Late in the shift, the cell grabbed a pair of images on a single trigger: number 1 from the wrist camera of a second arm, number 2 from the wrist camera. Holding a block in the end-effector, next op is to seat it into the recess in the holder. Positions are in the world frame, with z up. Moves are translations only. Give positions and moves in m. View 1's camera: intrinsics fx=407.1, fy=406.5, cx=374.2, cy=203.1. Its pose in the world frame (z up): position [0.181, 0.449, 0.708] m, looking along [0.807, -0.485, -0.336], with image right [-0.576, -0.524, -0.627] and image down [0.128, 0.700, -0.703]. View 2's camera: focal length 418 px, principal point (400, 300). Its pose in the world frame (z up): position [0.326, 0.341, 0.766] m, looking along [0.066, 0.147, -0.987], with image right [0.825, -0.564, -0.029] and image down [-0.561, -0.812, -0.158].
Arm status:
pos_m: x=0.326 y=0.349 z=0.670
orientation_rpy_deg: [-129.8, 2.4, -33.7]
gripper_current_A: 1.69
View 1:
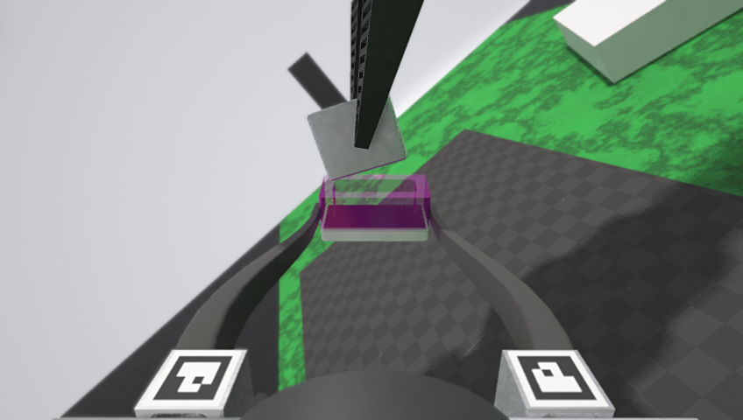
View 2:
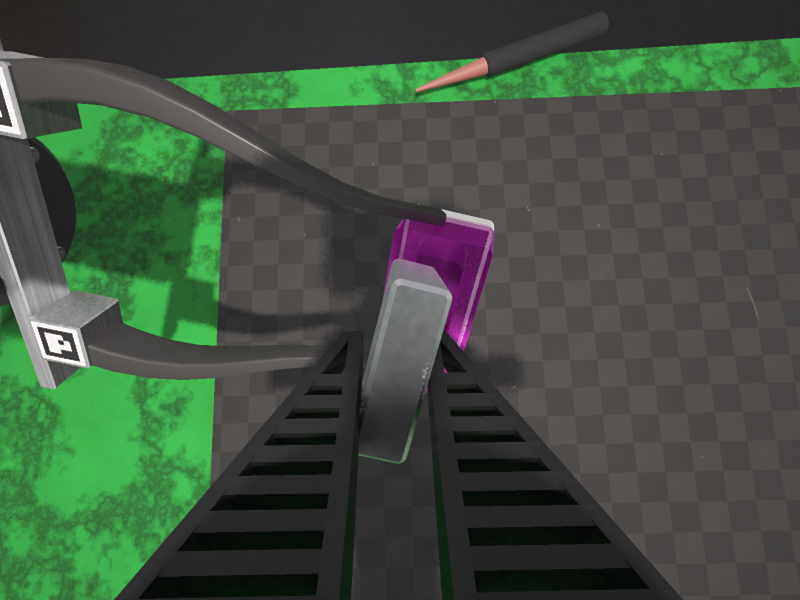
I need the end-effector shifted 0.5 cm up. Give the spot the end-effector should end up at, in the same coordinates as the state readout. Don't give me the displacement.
x=0.326 y=0.349 z=0.675
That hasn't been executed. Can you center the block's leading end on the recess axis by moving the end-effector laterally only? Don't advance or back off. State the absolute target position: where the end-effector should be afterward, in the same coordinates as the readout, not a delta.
x=0.328 y=0.343 z=0.669
